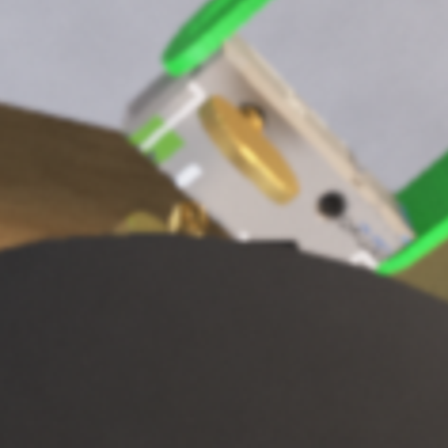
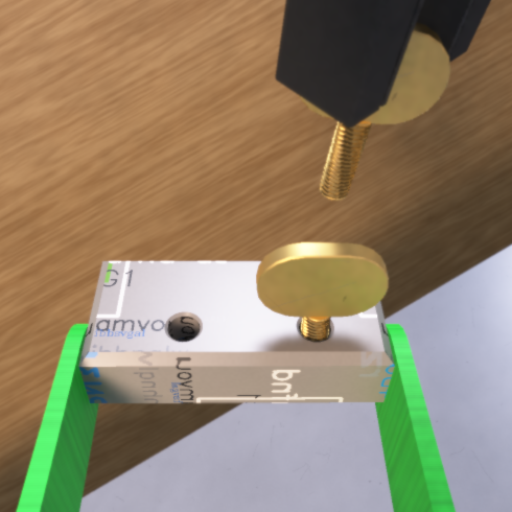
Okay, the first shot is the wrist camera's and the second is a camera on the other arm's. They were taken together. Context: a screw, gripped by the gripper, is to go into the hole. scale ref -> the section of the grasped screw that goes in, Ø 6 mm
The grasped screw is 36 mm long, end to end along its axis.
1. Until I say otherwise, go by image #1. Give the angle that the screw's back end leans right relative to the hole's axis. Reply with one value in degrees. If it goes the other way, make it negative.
-1.0
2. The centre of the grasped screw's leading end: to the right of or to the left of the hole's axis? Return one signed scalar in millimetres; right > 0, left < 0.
-28
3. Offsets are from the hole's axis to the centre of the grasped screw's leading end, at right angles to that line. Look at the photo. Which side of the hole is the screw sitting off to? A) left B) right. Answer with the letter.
A
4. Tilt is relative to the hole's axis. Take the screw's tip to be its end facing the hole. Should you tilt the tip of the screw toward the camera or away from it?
toward
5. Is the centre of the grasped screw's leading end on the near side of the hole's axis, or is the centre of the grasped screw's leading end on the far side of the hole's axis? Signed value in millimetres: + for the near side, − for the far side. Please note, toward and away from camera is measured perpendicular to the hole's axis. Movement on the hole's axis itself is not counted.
18
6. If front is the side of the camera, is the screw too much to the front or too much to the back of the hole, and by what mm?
Too much to the front, 18 mm.
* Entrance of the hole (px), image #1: (332, 206)
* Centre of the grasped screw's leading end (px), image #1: (190, 215)
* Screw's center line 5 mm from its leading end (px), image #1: (189, 225)
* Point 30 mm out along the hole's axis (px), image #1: (353, 284)
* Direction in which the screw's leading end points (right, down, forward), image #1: [0.02, -0.29, 0.96]
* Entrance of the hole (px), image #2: (183, 326)
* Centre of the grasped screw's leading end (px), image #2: (333, 190)
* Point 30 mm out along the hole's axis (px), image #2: (173, 221)
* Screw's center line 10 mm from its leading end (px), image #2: (345, 151)
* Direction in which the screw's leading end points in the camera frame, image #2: [-0.13, 0.68, 0.72]
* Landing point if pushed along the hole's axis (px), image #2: (320, 280)
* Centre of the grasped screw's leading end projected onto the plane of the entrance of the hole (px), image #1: (191, 152)
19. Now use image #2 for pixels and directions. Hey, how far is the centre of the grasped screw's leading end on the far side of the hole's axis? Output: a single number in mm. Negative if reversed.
14
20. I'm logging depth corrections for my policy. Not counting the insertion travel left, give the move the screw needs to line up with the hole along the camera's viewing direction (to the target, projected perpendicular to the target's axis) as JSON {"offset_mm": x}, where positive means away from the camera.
{"offset_mm": -14}
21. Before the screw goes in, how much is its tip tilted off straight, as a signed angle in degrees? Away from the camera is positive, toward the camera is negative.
+3.2°
